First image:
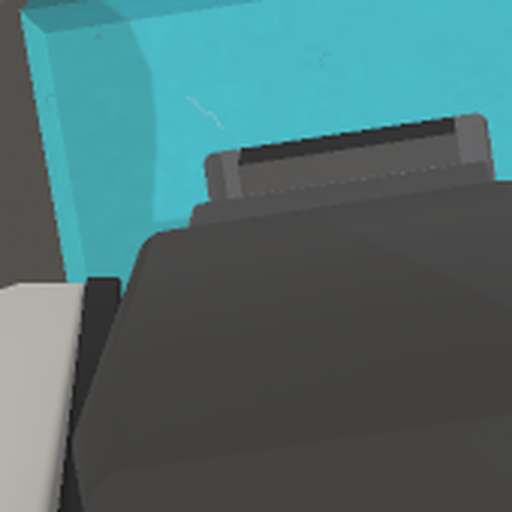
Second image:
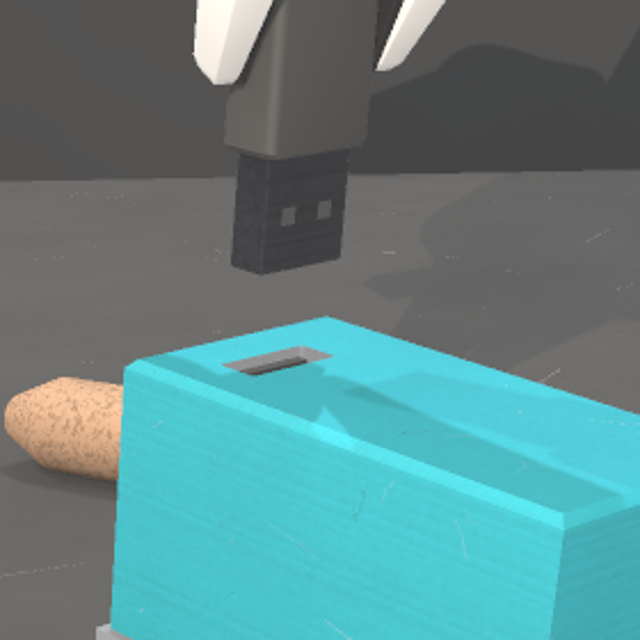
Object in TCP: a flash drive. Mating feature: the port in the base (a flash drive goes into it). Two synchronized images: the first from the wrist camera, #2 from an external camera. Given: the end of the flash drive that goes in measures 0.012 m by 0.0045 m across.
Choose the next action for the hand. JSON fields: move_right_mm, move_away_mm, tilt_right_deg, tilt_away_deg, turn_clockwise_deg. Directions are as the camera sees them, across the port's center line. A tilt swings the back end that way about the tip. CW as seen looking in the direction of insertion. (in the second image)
{"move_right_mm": 0.0, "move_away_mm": 0.2, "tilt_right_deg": 0, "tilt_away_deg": 0, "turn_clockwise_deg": 0}
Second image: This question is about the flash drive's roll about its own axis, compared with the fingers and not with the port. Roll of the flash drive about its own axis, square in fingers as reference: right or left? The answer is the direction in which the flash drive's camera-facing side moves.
right
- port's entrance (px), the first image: [352, 188]
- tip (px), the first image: [348, 236]
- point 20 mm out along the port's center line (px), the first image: [350, 281]
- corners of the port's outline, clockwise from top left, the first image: [201, 154], [486, 111], [502, 221], [219, 263]
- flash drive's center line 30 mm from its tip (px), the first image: [344, 419]
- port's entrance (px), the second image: [278, 360]
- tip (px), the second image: [285, 263]
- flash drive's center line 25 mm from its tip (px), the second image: [305, 16]
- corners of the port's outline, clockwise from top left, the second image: [219, 364], [301, 345], [335, 356], [253, 376]
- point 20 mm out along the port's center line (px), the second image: [293, 171]
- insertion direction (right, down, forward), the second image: [-0.03, 0.93, 0.38]
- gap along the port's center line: 10.5 mm
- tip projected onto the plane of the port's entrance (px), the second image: [277, 360]
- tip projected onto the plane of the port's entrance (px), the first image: [349, 190]
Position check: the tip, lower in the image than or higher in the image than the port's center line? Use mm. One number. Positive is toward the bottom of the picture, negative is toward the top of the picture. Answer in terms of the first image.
0.1
